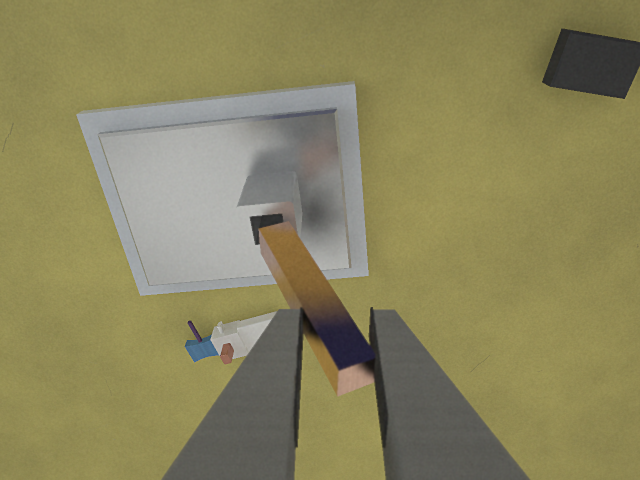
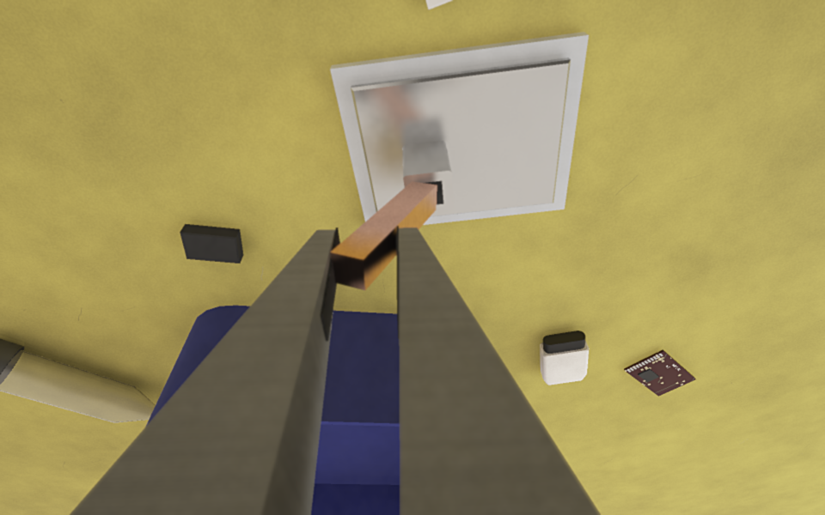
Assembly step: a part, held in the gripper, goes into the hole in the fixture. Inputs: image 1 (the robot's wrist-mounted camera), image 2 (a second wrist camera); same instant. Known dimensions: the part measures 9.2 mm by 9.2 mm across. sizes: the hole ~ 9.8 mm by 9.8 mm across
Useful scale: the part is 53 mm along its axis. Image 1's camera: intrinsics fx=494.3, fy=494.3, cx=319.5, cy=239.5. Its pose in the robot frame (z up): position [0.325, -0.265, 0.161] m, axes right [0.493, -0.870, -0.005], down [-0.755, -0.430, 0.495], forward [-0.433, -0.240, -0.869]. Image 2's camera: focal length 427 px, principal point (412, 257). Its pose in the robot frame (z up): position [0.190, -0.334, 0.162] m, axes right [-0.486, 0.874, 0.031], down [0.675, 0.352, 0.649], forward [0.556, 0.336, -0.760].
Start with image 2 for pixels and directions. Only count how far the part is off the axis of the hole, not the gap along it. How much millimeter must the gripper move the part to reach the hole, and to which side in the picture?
1.9 mm to the right
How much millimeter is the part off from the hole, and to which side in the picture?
1.9 mm to the left
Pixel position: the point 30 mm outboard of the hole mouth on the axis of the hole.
(435, 247)
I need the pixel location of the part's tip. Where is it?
(424, 195)
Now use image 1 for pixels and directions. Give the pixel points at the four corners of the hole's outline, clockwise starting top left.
(249, 216), (282, 213), (286, 242), (255, 245)
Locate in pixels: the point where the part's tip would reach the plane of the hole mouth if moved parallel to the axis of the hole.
(275, 232)
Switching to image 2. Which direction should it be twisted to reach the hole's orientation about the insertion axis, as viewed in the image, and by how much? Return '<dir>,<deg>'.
counterclockwise,5
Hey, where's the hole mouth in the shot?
(429, 194)
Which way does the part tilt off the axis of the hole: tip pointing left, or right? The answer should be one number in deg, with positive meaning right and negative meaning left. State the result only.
23
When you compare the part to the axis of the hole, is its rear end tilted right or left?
Left
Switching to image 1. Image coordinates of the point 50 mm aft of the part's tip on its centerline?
(351, 367)
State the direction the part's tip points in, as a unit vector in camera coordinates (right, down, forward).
[-0.41, -0.58, 0.71]
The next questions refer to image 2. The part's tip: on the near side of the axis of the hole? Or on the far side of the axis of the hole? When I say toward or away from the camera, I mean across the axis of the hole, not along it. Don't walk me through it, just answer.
Near side
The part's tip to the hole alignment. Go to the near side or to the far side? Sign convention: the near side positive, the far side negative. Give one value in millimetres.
-1.3
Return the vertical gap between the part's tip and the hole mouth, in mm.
2.8 mm
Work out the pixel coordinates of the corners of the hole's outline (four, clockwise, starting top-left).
(414, 183), (442, 180), (443, 203), (417, 207)
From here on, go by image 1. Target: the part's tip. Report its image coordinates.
(274, 237)
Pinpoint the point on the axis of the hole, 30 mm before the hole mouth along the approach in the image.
(256, 287)
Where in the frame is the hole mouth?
(268, 229)
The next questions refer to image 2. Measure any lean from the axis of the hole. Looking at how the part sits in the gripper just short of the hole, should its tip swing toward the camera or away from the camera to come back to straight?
Its tip should swing 12° toward the camera.
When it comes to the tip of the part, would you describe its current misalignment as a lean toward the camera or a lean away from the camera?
Away
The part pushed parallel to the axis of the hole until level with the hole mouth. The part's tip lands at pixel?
(423, 191)
